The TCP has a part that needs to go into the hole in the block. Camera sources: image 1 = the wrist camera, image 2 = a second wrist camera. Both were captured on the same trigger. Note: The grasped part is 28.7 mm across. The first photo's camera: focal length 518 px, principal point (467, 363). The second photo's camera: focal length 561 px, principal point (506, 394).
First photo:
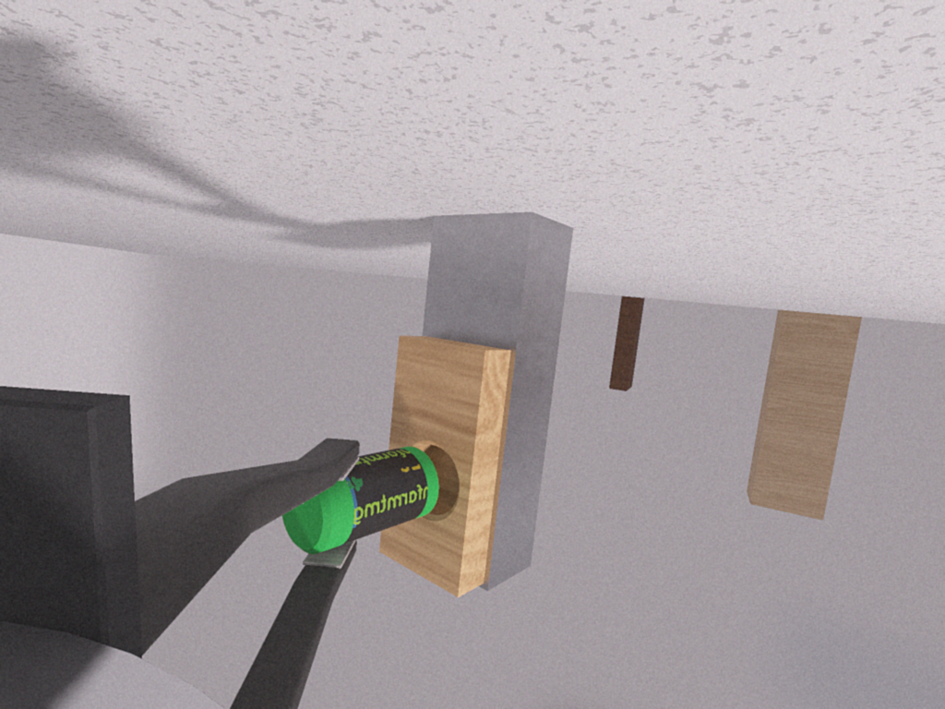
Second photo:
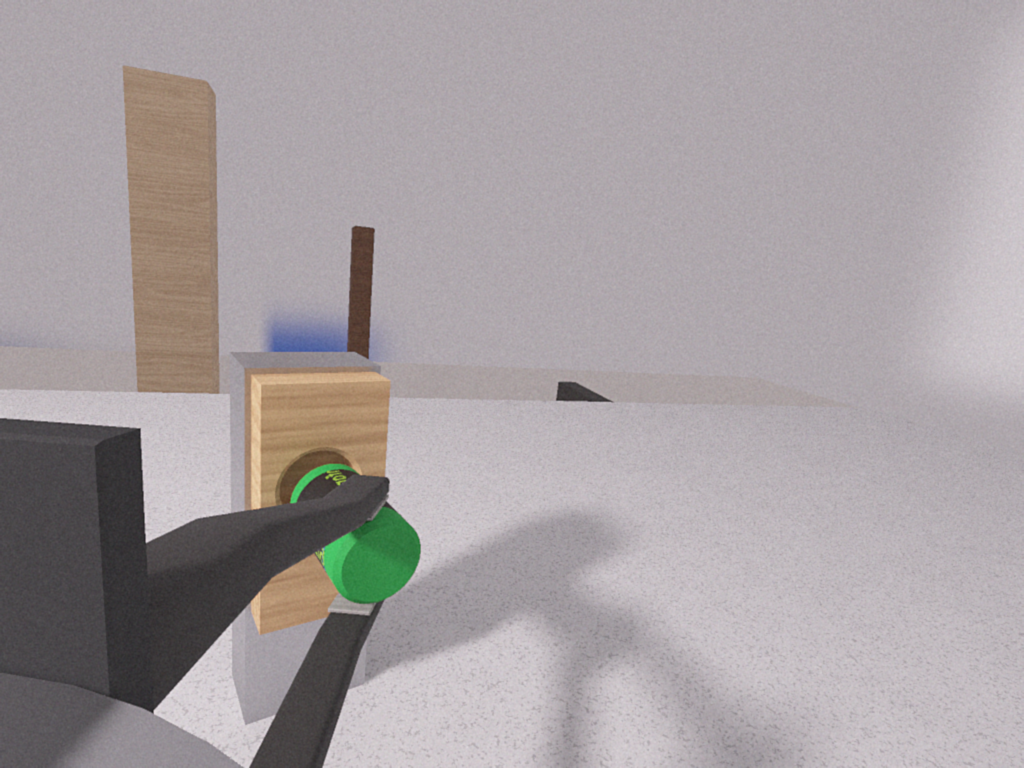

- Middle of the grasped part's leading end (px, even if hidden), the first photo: (416, 480)
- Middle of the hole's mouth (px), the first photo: (429, 480)
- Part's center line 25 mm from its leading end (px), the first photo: (368, 493)
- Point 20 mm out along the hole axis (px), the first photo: (393, 490)
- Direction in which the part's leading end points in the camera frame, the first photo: [0.64, -0.02, 0.77]
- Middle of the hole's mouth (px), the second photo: (320, 488)
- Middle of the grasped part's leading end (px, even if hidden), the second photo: (328, 497)
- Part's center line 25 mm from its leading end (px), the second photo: (349, 524)
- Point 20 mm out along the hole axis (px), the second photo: (336, 508)
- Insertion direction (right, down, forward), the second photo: [-0.56, -0.24, 0.80]
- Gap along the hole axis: 7 mm
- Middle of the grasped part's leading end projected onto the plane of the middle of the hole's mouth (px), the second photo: (322, 490)
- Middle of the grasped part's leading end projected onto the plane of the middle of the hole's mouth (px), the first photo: (428, 477)

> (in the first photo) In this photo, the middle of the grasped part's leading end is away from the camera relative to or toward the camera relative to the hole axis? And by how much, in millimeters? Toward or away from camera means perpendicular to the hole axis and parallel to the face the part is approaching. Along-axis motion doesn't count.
0 mm

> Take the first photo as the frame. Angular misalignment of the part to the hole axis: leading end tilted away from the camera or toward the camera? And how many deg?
0.2° toward

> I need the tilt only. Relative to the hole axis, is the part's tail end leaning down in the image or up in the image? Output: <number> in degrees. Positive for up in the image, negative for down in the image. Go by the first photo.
-0.4
